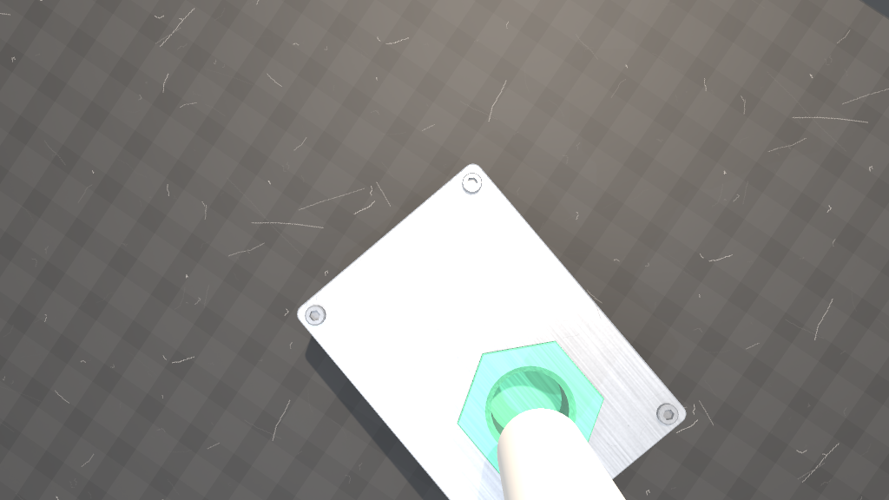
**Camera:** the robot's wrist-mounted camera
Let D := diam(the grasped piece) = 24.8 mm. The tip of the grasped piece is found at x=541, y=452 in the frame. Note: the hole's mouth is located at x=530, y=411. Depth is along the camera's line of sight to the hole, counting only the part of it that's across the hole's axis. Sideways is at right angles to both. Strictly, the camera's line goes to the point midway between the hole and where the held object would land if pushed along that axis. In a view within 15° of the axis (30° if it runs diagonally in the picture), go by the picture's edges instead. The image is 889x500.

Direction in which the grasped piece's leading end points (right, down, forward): [0.03, 0.00, 1.00]
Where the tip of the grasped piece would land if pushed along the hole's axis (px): x=530, y=425
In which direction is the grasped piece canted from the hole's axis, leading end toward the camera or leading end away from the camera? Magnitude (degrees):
0 deg
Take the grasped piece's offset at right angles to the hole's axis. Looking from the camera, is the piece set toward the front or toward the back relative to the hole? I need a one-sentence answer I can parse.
It is set toward the back.
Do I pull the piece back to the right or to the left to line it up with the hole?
right
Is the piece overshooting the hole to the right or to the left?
left
